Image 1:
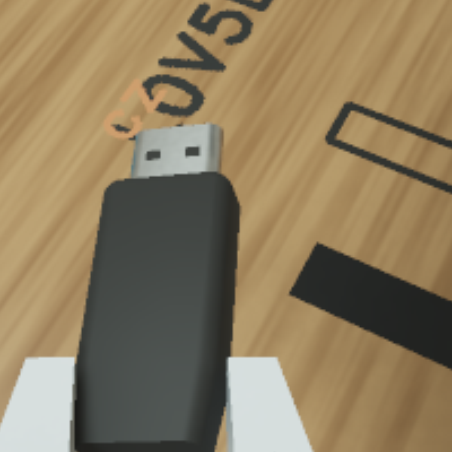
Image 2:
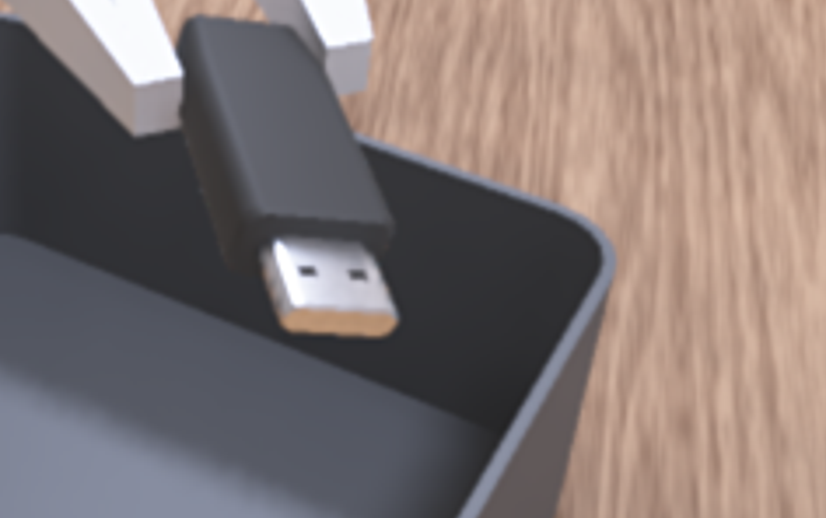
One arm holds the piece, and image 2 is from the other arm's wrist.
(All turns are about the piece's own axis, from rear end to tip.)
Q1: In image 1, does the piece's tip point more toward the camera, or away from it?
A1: Away
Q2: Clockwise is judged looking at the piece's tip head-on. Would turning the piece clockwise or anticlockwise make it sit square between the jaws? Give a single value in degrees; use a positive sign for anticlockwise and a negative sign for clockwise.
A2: 15.8
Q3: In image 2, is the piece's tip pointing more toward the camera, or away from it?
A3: Toward
